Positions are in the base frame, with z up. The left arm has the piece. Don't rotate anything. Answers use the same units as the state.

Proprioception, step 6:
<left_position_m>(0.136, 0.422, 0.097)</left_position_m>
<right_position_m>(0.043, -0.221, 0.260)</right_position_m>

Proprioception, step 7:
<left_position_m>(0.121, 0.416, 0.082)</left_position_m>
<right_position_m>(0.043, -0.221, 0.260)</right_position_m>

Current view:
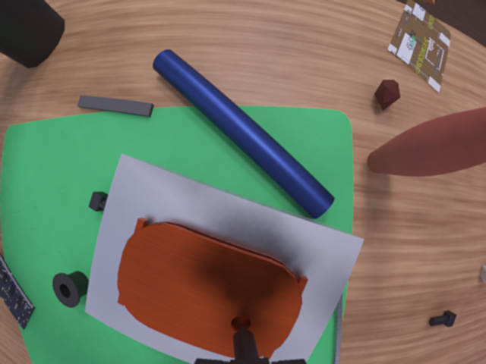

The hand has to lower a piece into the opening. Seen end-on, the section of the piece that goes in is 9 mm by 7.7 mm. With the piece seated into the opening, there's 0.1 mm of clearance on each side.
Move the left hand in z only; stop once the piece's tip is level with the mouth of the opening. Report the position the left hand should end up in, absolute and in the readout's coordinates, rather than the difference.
(0.121, 0.416, 0.073)
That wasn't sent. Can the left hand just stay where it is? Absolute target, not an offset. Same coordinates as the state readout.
(0.121, 0.416, 0.082)
